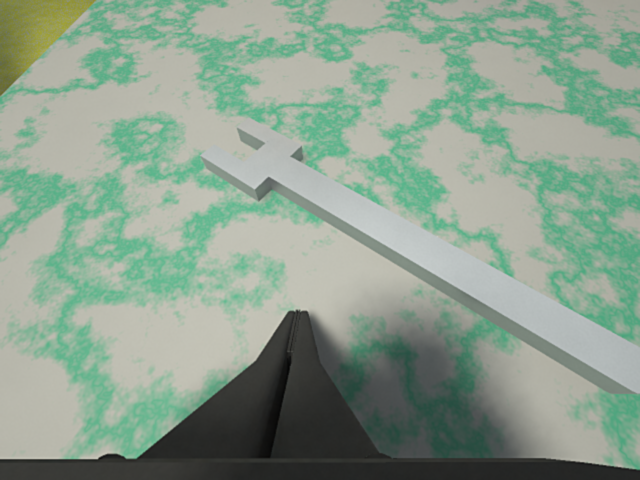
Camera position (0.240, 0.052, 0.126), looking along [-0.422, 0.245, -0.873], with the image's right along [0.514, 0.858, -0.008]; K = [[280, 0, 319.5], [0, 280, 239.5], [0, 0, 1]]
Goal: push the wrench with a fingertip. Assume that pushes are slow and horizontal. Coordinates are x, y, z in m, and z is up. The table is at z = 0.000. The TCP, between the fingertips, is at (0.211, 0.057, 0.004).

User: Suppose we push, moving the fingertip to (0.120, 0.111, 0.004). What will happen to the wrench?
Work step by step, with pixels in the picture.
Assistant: The push goes from (298, 324) to (304, 147).
In the picture, it goes mostly up.
The center of mass is at (367, 222).
The push's line passes left of the center of mass.
Pushing up, left of the center of mass, turns it clockwise.
Answer: It slides, and turns clockwise by about 15° (seen from above).
